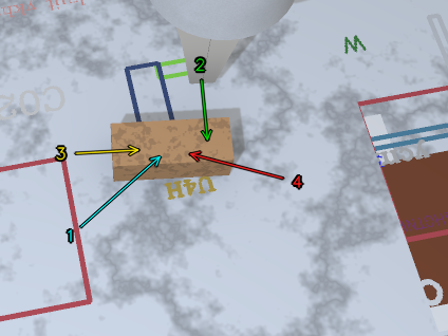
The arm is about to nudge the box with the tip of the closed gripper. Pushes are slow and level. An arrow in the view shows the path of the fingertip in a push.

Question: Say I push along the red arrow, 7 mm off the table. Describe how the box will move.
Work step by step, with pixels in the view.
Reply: The push goes from (282, 178) to (190, 154).
In the view, it goes mostly left.
The center of mass is at (170, 149).
The push's line passes through the center of mass.
Pushing left, through the center of mass, slides it with almost no turn.
Answer: It slides along with almost no turn.
